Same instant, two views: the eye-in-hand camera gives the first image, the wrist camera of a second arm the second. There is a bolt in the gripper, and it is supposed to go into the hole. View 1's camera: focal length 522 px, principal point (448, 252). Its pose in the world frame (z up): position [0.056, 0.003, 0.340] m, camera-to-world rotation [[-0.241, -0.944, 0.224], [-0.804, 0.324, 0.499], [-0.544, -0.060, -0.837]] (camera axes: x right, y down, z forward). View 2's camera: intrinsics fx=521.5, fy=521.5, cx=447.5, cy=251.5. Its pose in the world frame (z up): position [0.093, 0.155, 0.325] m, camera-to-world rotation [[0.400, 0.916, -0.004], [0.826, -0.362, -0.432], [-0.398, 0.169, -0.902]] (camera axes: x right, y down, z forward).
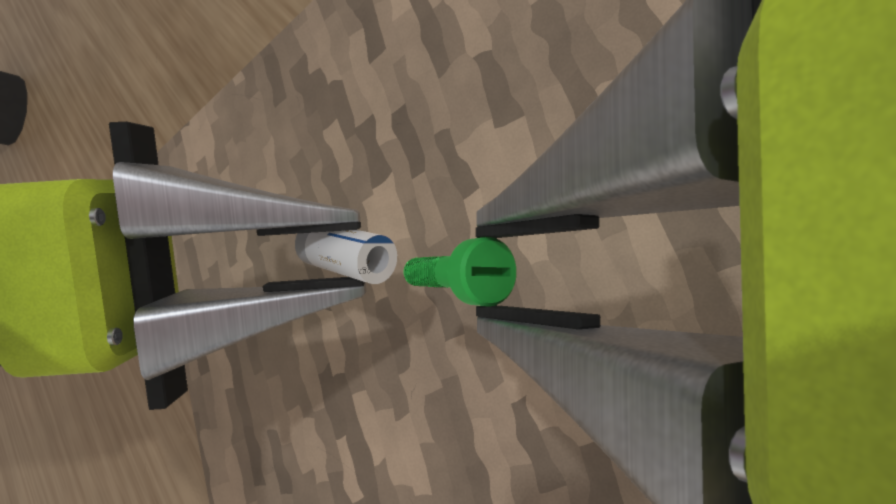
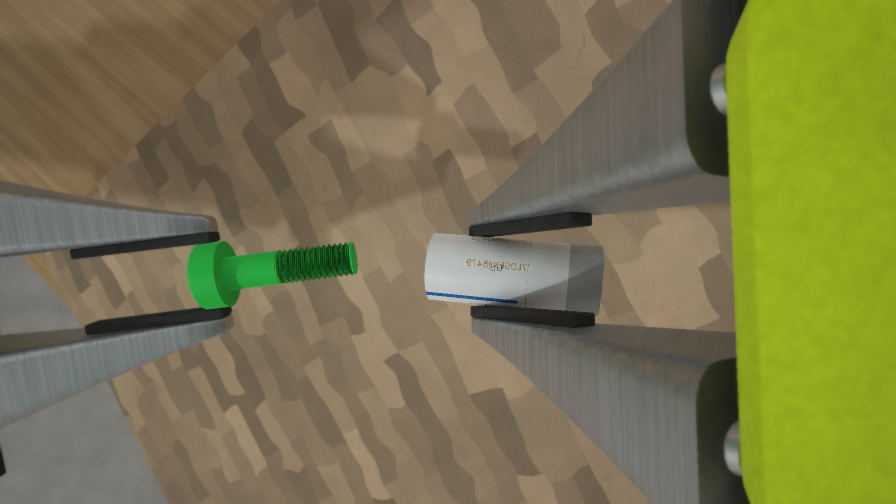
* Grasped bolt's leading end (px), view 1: (415, 271)
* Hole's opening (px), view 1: (377, 259)
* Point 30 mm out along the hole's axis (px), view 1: (447, 277)
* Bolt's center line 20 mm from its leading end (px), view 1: (453, 271)
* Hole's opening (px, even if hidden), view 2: (433, 266)
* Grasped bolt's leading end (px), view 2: (354, 258)
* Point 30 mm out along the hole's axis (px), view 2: (311, 255)
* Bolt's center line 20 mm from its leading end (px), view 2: (268, 268)
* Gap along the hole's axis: 19 mm
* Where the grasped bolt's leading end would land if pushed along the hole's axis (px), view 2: (432, 264)
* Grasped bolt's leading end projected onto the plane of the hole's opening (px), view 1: (374, 261)
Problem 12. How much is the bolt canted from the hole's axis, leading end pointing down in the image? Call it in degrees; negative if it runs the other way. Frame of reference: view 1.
7
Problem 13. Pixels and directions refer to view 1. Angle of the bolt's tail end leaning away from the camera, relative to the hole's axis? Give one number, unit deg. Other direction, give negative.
-16
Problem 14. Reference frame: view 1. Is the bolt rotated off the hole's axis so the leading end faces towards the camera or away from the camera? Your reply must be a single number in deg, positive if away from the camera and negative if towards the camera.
16
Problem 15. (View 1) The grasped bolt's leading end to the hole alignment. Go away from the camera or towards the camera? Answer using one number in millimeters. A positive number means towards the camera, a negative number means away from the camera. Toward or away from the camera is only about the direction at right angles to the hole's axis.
-1
